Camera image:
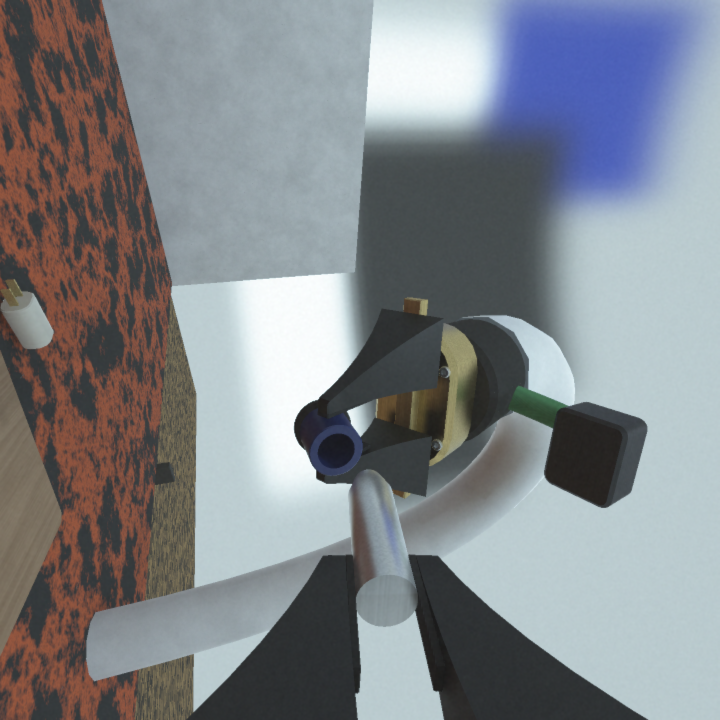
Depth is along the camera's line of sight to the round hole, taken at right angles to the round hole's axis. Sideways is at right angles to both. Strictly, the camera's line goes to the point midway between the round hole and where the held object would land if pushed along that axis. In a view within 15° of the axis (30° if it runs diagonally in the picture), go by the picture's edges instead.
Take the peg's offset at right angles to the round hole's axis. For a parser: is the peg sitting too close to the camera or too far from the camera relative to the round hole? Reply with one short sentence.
It is too close to the camera.
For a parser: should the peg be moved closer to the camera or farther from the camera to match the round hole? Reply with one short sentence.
It should be moved farther from the camera.
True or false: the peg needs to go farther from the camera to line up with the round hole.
True
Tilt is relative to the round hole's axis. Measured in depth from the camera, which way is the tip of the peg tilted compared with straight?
Away from the camera
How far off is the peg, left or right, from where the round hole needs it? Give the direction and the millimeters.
3.6 mm right
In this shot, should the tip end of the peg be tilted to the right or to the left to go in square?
It should be tilted to the left.
